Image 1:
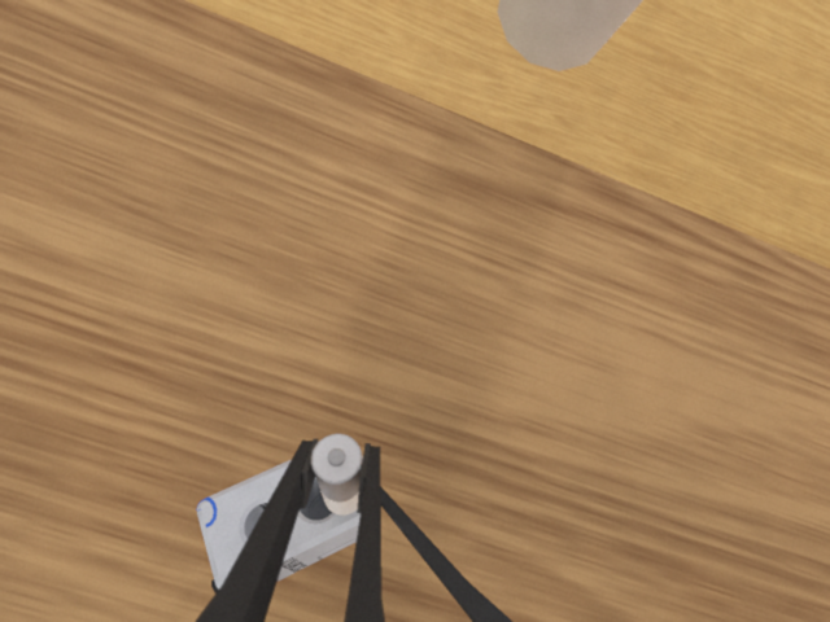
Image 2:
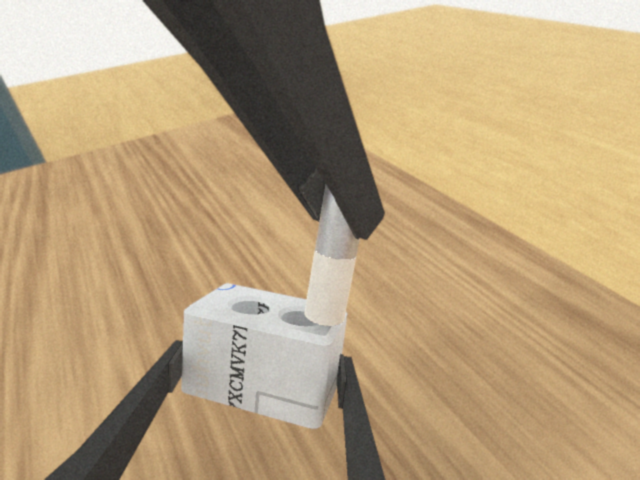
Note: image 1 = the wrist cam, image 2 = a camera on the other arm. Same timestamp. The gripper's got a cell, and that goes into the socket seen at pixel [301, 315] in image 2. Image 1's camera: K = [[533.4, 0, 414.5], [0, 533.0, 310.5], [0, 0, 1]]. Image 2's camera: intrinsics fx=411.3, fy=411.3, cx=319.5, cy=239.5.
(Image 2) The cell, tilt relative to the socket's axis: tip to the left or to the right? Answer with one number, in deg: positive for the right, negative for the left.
-3
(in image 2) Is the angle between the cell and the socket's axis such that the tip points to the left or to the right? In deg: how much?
3 deg left
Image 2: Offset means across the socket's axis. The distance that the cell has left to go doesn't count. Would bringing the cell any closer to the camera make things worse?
Yes
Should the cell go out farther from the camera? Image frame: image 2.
Yes
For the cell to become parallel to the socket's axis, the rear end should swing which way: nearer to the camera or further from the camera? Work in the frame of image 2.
further
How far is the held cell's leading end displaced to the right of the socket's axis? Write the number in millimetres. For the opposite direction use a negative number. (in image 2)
8.2
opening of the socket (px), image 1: [317, 498]
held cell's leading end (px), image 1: [343, 494]
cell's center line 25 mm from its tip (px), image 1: [340, 478]
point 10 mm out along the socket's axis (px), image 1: [312, 492]
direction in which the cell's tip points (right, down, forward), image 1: [-0.07, 0.50, 0.86]
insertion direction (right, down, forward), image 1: [-0.01, 0.51, 0.86]
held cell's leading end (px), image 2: [324, 316]
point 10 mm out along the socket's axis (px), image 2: [304, 290]
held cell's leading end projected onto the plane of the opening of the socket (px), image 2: [323, 324]
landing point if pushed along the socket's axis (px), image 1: [344, 496]
